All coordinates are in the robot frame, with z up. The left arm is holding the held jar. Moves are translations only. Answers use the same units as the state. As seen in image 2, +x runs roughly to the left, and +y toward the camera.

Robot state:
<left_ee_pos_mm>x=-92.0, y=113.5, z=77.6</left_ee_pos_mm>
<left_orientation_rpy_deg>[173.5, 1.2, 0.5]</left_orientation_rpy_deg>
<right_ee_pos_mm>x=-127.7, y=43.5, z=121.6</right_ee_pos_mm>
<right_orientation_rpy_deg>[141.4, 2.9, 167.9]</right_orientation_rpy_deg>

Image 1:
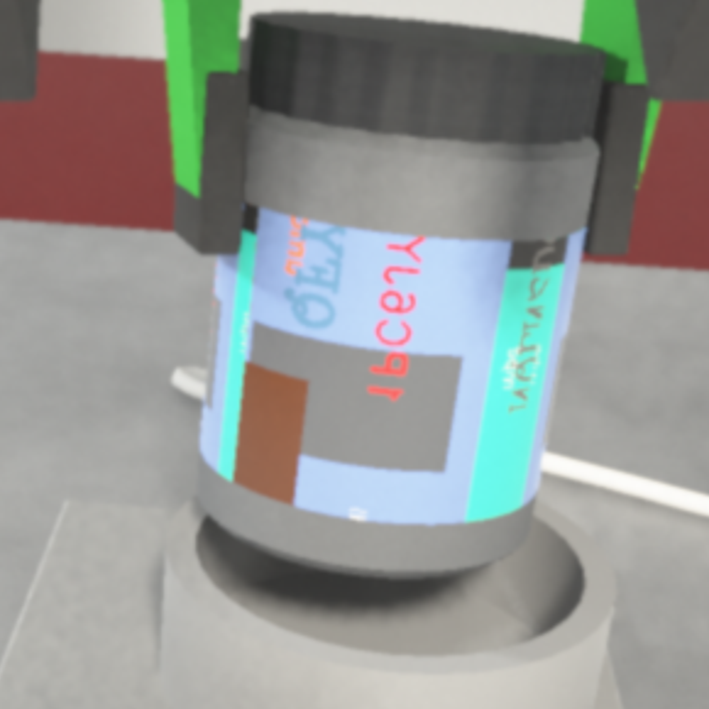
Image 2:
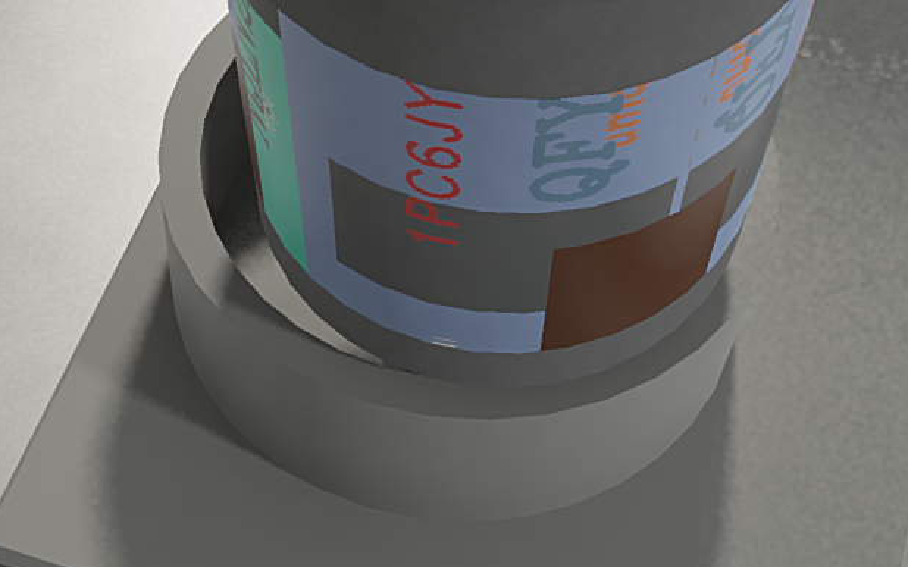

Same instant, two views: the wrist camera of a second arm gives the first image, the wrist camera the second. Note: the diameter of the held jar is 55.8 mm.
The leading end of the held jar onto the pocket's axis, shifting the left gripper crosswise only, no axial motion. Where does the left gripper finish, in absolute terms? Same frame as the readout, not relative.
x=-88.9, y=106.4, z=77.6

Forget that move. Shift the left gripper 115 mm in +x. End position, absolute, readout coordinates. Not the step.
x=23.0, y=113.5, z=77.6
